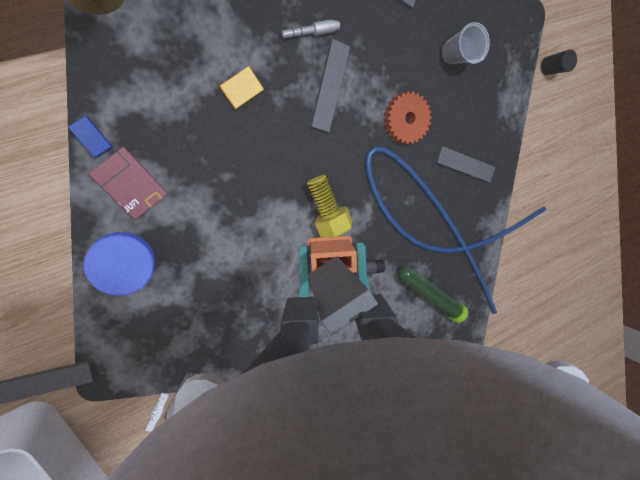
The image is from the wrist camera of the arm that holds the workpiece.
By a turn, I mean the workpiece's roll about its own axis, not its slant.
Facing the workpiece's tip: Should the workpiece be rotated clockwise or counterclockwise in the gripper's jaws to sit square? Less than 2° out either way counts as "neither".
counterclockwise

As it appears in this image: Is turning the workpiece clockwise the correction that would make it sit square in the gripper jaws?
yes

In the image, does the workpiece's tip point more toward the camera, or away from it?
away

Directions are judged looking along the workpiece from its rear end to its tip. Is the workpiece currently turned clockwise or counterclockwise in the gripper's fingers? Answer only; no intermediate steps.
counterclockwise
